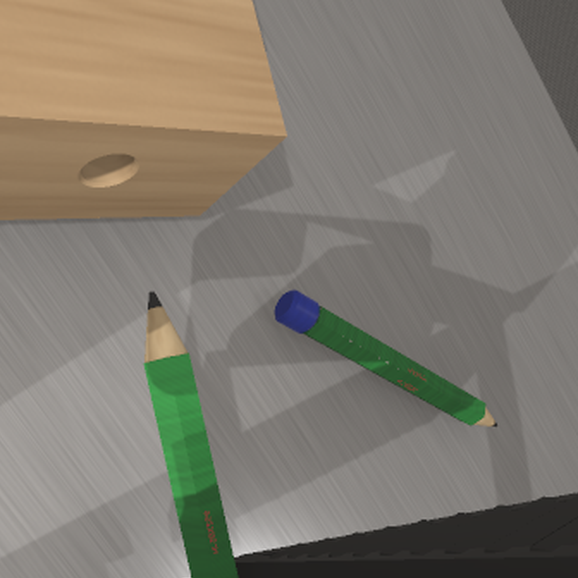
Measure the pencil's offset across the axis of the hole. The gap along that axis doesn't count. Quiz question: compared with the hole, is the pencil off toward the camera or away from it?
Toward it
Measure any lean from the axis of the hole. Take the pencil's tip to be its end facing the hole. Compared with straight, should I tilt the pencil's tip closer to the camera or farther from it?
Farther from the camera.
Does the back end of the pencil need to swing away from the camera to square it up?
No
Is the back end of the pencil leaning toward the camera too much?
No
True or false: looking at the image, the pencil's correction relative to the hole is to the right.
False
